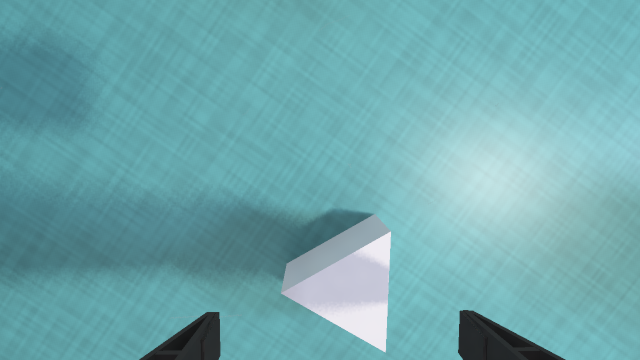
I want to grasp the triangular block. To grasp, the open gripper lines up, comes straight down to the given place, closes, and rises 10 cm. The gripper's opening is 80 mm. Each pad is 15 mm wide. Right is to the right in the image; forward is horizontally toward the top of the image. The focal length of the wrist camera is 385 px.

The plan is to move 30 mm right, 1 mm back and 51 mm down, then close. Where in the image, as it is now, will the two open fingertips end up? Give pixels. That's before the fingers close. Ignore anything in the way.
(309, 282) and (479, 281)

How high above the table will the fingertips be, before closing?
27 mm

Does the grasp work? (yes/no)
no
